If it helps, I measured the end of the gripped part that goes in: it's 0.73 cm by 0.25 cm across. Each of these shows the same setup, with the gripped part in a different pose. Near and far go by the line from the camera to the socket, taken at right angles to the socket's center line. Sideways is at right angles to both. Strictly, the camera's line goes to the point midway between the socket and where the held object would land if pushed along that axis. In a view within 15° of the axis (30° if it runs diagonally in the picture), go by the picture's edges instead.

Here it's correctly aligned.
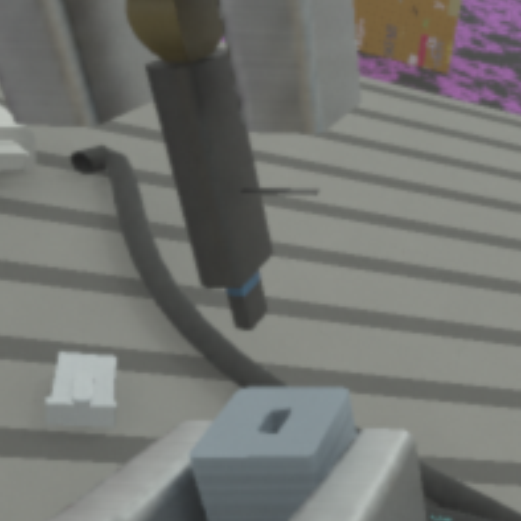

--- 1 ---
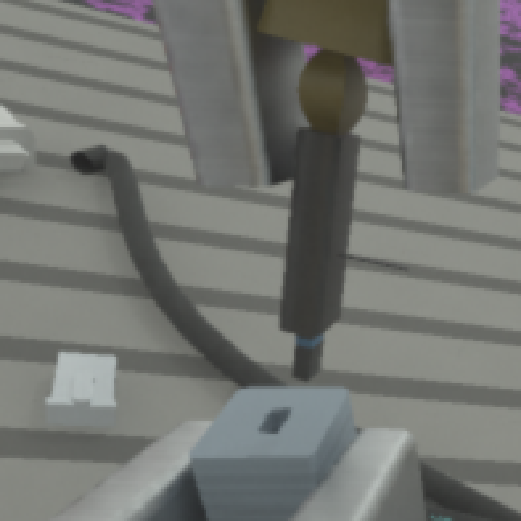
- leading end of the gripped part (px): [305, 374]
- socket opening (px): [273, 420]
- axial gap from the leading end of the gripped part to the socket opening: 7.3 mm

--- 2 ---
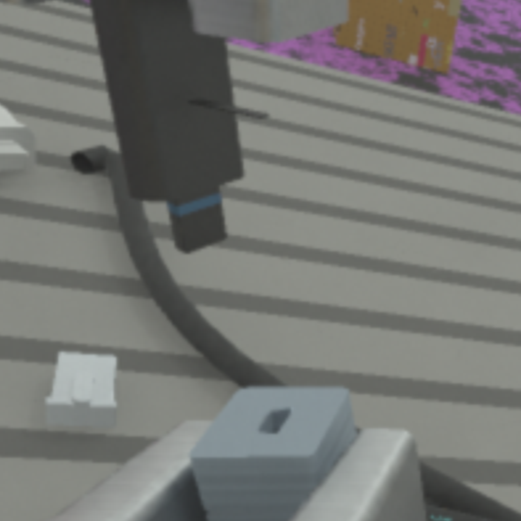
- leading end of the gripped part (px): [199, 244]
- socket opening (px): [273, 420]
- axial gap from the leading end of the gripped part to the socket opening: 27.5 mm

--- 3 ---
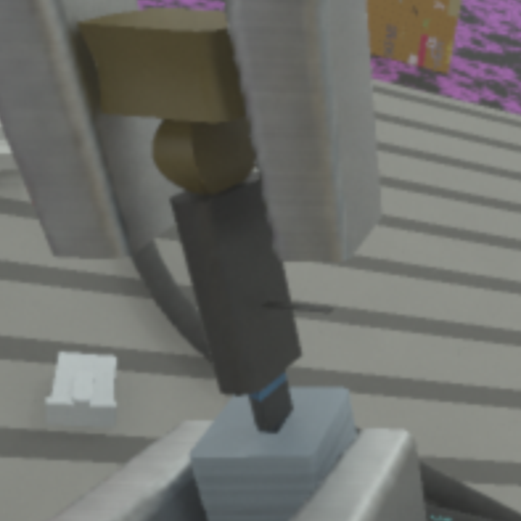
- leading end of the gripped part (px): [273, 418]
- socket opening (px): [273, 420]
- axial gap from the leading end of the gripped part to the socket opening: 0.1 mm

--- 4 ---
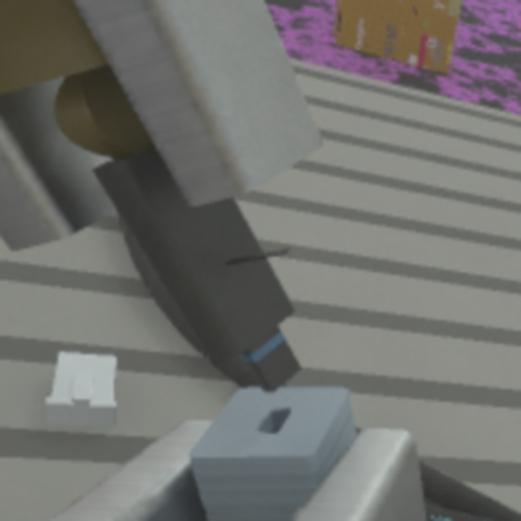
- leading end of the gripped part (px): [281, 381]
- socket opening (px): [273, 420]
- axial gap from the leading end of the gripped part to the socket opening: 6.2 mm

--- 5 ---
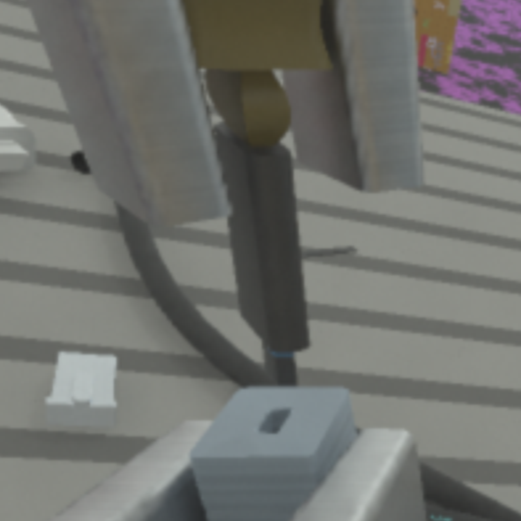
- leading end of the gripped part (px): [280, 378]
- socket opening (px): [273, 420]
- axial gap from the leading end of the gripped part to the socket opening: 6.5 mm

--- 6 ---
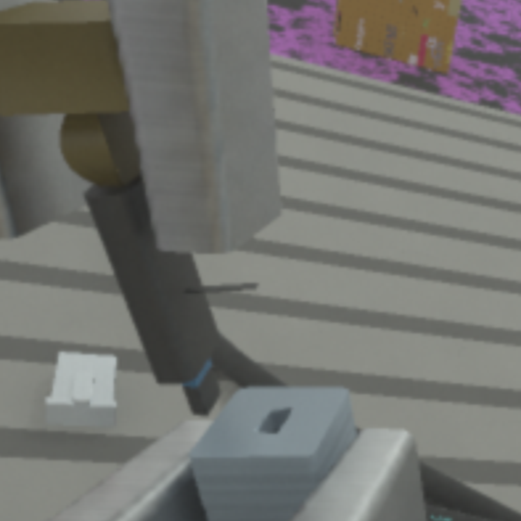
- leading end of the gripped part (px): [206, 405]
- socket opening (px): [273, 420]
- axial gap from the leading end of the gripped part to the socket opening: 0.3 mm
